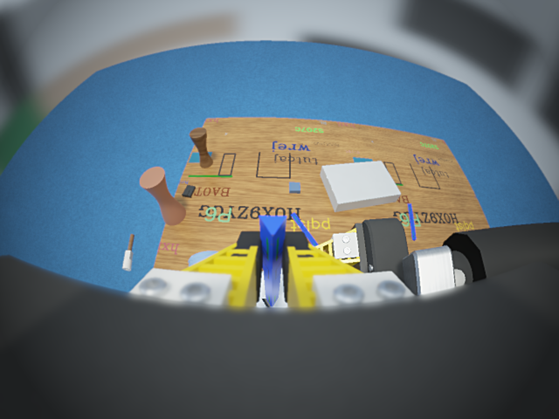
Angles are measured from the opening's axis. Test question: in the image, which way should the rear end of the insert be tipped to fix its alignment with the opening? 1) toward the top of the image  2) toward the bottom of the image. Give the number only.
2
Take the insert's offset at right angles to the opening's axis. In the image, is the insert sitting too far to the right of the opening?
Yes
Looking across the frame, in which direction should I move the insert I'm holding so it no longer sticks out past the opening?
To the left.
